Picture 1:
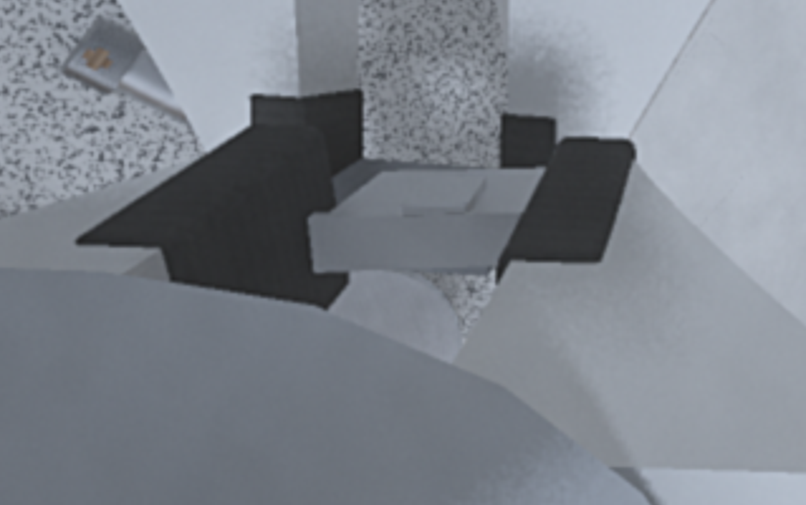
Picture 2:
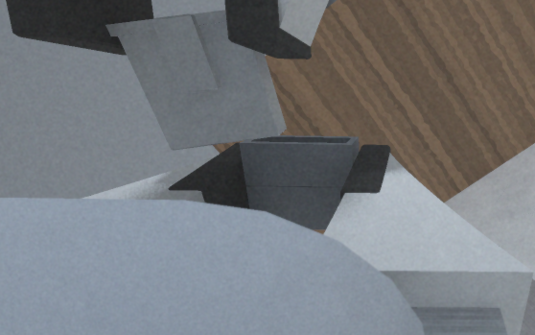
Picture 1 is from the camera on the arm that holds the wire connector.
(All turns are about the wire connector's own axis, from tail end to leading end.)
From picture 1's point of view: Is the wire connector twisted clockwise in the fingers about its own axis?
no

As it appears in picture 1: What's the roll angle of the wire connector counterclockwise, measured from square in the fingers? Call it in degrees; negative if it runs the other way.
2
